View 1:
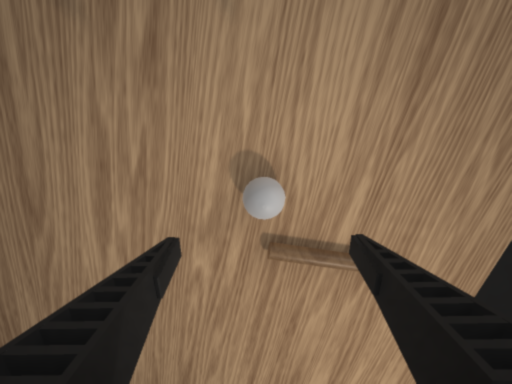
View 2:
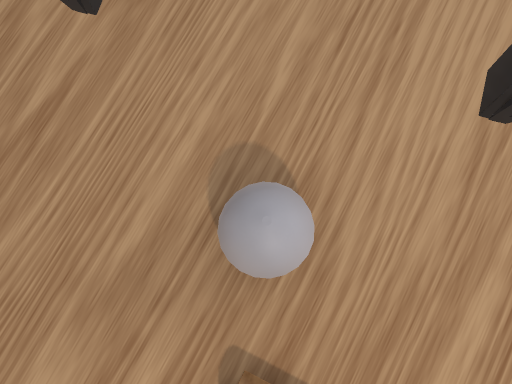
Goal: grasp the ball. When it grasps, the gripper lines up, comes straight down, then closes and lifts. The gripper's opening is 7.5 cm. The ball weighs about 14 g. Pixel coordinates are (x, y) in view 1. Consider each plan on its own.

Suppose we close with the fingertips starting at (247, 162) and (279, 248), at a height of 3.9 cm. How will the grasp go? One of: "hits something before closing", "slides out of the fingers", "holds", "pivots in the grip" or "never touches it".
never touches it

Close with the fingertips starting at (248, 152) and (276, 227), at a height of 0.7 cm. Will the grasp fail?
No
